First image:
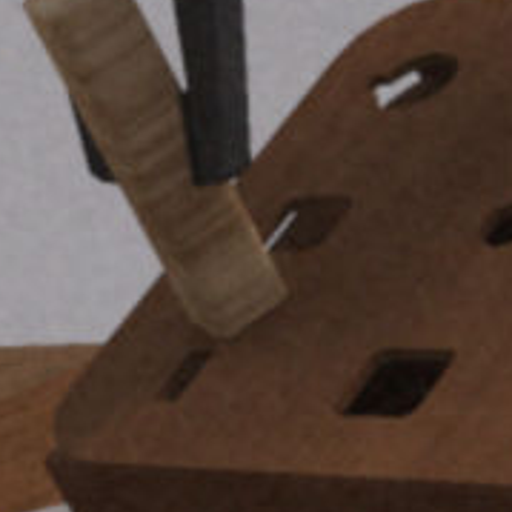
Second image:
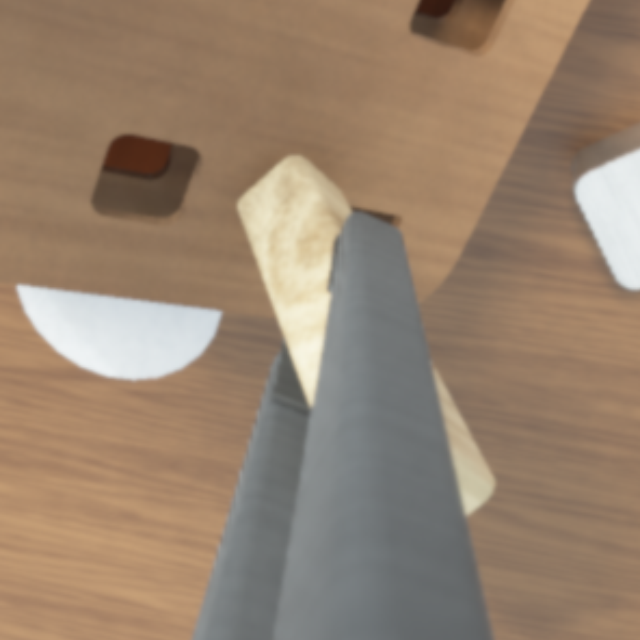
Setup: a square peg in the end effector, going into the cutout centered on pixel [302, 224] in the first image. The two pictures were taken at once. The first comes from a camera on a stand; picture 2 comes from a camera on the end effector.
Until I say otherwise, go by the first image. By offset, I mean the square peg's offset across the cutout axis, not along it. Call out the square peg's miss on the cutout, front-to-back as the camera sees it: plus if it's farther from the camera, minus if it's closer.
-16.7 mm

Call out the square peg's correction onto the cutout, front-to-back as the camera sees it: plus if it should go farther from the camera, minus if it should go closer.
+16.7 mm

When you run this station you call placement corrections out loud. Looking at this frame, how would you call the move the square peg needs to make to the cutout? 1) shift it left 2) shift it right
2

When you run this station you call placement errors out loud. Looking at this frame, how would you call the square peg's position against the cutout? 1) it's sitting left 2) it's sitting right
1

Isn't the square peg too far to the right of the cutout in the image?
No

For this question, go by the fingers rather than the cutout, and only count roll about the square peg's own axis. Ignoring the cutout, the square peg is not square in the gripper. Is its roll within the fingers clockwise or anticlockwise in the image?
Clockwise

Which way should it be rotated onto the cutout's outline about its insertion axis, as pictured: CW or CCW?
CCW

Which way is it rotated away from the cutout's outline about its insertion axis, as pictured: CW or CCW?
CW

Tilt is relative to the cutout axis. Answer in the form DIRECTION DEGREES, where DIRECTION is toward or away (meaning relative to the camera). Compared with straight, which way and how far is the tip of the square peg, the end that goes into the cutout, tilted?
toward 2
